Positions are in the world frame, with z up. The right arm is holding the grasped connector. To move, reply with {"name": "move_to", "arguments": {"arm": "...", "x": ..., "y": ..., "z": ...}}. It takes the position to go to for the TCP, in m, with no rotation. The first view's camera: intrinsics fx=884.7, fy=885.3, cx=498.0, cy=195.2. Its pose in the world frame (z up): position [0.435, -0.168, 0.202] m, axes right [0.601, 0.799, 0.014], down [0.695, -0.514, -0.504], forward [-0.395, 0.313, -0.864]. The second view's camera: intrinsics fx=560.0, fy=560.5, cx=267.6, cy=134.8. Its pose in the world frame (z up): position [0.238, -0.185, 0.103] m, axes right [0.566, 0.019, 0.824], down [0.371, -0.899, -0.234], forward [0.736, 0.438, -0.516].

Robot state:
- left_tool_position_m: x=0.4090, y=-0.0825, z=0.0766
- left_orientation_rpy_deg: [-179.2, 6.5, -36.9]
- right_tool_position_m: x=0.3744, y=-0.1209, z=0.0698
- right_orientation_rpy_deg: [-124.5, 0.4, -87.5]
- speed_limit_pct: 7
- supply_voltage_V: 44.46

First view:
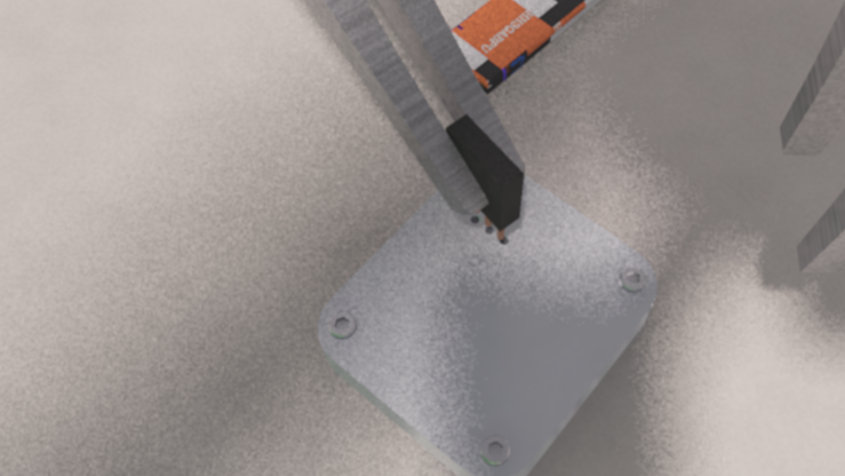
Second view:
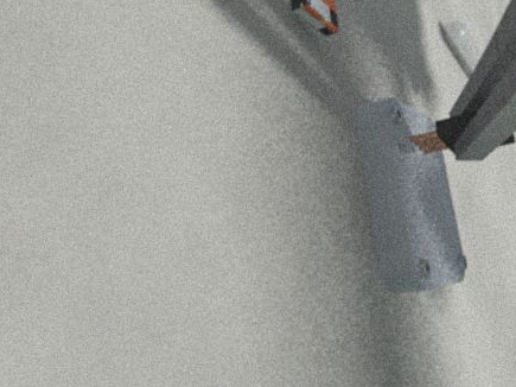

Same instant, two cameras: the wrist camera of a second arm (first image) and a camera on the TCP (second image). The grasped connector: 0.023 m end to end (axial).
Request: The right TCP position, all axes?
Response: x=0.3744, y=-0.1209, z=0.0698
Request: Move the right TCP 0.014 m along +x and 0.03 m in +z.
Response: {"name": "move_to", "arguments": {"arm": "right", "x": 0.3884, "y": -0.1209, "z": 0.0998}}
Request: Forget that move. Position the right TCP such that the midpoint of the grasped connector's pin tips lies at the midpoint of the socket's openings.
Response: {"name": "move_to", "arguments": {"arm": "right", "x": 0.3745, "y": -0.1210, "z": 0.0670}}
